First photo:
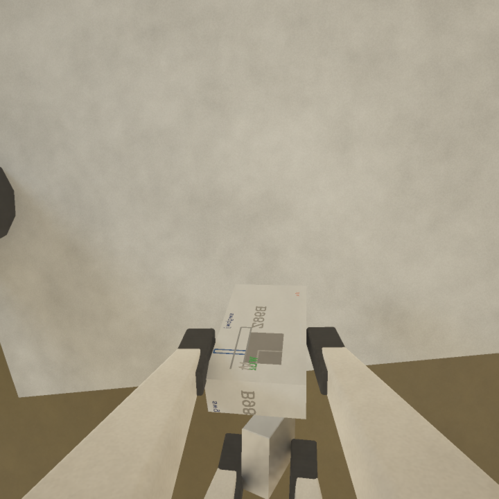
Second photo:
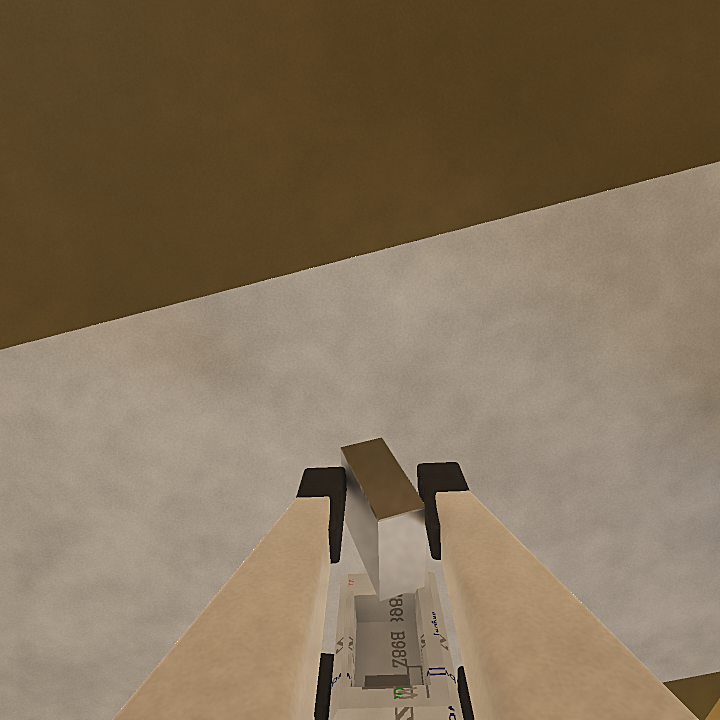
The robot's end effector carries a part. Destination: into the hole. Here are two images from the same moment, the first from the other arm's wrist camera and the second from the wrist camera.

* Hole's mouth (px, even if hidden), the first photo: (268, 361)
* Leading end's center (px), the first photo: (270, 413)
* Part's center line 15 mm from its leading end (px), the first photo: (269, 447)
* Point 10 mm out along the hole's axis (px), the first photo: (269, 381)
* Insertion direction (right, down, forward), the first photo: [-0.06, -0.90, -0.43]
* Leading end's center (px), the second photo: (381, 551)
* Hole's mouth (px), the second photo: (386, 631)
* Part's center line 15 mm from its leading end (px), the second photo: (381, 508)
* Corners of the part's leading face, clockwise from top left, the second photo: (344, 521), (383, 510), (424, 587), (379, 602)
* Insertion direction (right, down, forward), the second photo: [0.05, 0.98, 0.21]
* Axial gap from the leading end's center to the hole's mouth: 25 mm
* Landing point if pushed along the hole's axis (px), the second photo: (386, 637)
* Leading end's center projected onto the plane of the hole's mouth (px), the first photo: (268, 365)

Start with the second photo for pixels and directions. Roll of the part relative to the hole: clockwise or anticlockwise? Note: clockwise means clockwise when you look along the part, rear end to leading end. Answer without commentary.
Anticlockwise

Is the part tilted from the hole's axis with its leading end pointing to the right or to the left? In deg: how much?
1 degree left

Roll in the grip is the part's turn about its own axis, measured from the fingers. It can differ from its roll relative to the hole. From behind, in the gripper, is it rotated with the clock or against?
against

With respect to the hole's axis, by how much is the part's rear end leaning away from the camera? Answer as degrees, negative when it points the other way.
-16

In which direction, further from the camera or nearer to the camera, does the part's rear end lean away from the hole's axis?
Nearer

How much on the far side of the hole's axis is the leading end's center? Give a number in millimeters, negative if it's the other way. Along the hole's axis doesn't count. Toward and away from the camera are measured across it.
-2

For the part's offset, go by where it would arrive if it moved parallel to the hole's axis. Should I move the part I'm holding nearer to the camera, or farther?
I should move it farther.
